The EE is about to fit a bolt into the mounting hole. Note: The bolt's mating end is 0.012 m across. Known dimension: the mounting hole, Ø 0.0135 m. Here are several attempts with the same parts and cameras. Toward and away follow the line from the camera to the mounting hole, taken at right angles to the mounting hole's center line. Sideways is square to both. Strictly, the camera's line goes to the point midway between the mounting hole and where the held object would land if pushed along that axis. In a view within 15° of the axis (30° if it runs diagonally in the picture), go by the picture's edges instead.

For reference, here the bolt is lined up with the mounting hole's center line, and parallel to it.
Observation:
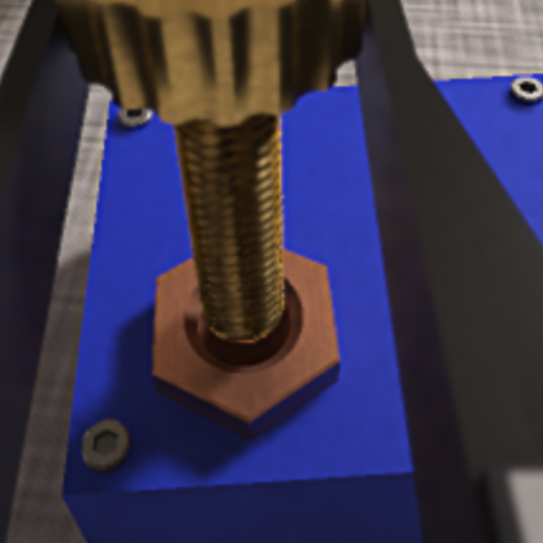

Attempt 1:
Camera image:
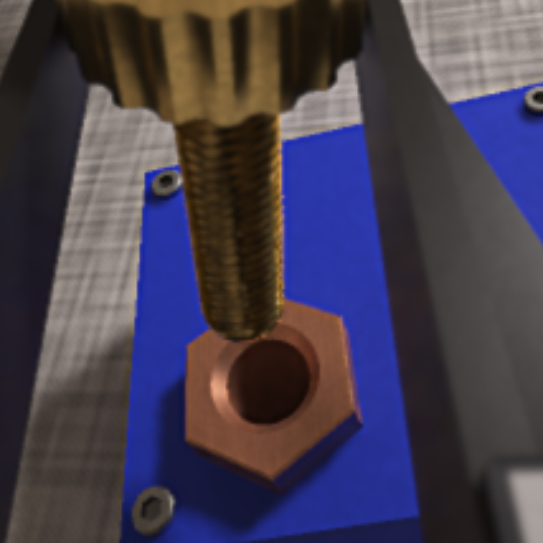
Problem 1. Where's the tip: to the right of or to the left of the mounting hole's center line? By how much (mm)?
Right, 2 mm

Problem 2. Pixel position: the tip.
[242, 305]

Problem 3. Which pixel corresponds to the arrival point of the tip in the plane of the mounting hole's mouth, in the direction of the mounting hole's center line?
[272, 359]

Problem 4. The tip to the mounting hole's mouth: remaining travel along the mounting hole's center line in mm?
17 mm

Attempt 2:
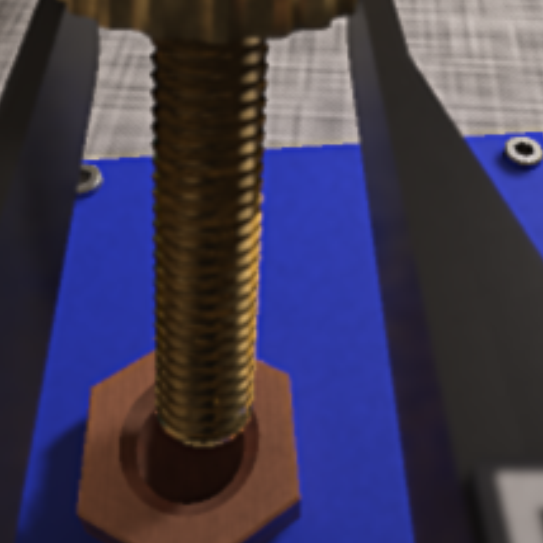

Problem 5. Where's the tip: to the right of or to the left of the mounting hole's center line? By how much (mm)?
Right, 2 mm

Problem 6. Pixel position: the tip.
[204, 407]

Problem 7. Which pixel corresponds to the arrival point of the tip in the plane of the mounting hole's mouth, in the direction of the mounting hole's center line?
[207, 423]

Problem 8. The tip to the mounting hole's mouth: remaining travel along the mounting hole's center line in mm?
4 mm

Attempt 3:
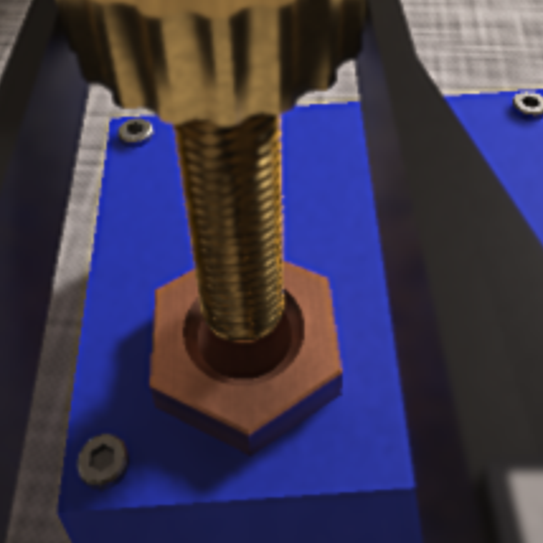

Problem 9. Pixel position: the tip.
[242, 305]

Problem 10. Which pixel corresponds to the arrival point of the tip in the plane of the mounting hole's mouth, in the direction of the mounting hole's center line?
[243, 314]

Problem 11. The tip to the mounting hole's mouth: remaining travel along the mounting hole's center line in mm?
2 mm

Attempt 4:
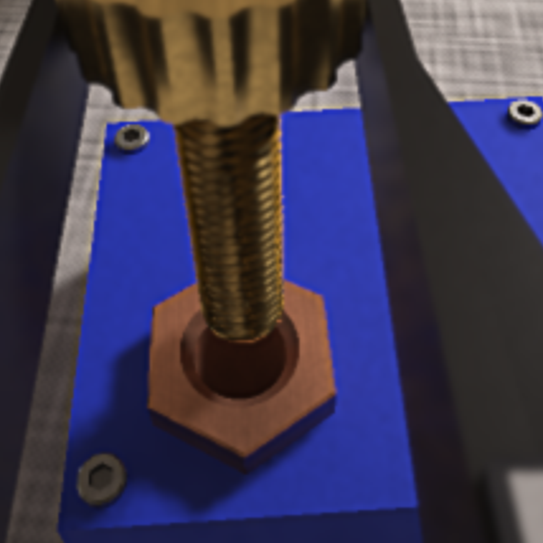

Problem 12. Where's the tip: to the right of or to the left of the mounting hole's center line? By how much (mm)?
Right, 1 mm

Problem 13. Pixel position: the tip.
[242, 305]

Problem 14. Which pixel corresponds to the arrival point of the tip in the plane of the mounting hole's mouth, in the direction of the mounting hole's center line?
[244, 326]

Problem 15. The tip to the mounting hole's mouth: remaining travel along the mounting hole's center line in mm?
6 mm

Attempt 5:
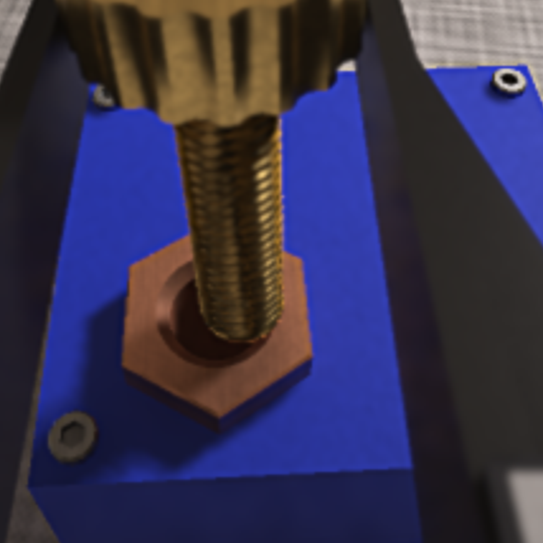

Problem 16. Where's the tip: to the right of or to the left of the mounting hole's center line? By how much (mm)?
Right, 4 mm

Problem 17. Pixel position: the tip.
[242, 305]

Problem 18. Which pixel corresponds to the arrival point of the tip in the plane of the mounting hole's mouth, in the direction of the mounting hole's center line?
[242, 307]

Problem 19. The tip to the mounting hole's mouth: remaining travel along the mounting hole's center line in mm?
1 mm

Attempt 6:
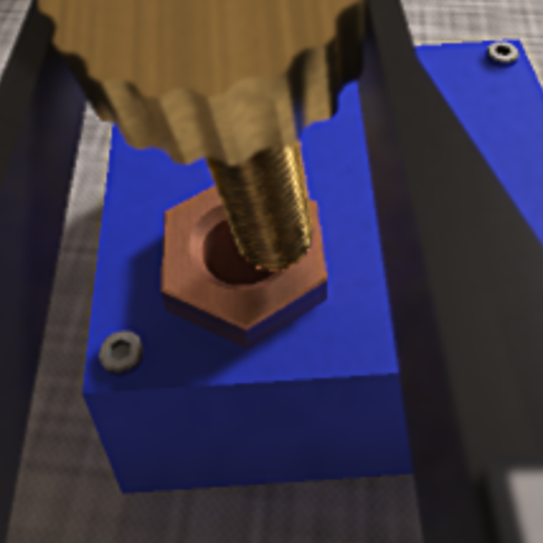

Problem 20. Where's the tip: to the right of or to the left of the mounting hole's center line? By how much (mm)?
Right, 5 mm

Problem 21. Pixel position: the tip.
[275, 235]

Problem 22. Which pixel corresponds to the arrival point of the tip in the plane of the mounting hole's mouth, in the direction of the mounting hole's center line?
[275, 259]

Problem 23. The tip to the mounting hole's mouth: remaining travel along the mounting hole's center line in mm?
6 mm

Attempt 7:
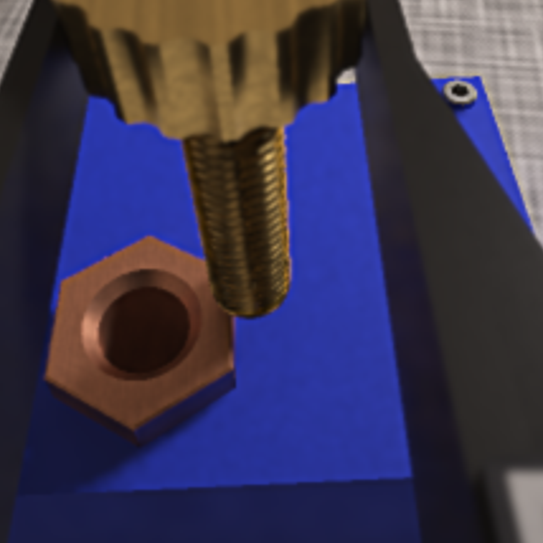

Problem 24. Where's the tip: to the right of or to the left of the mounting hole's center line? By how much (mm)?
Right, 16 mm

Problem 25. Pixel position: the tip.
[250, 282]

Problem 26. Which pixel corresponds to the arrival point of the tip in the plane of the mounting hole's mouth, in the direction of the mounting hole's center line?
[251, 290]

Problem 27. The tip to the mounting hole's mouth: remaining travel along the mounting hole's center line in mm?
2 mm
